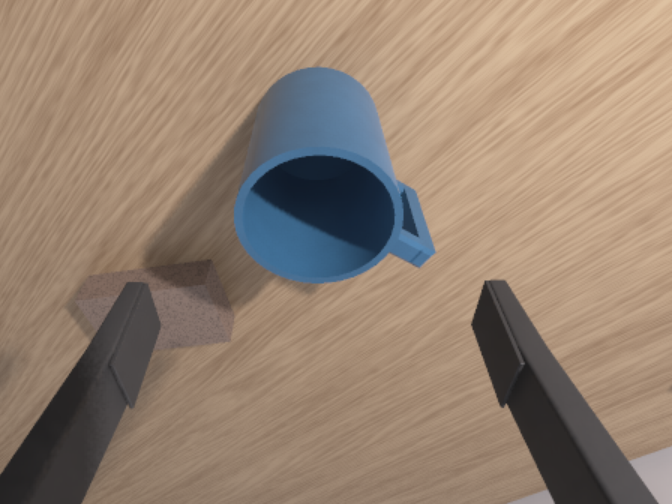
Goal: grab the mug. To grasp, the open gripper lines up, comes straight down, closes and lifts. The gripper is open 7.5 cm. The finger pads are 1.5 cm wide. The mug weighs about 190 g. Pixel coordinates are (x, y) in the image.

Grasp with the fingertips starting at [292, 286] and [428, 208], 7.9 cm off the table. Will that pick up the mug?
No.
